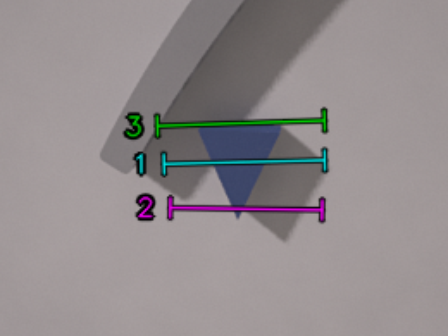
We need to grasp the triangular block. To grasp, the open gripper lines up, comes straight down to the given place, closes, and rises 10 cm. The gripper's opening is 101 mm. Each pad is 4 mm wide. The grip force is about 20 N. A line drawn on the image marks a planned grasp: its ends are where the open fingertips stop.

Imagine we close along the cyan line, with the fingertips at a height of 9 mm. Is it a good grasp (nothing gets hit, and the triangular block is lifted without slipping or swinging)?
Yes.
